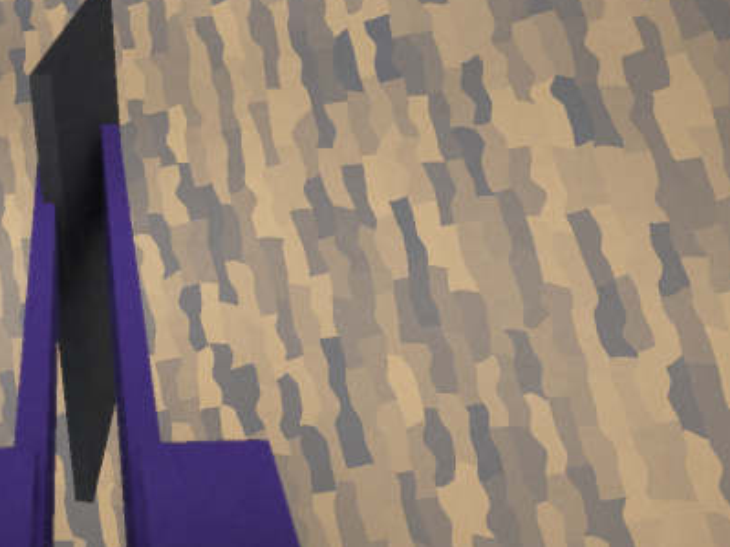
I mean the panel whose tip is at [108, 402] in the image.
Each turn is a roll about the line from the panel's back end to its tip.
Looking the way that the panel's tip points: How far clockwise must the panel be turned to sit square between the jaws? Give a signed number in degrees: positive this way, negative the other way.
-14

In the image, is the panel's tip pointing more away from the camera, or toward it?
Away

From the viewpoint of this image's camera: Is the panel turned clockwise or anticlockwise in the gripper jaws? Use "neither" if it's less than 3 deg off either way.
Clockwise

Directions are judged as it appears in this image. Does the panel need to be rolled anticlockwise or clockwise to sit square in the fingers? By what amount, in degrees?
Anticlockwise, 14 deg
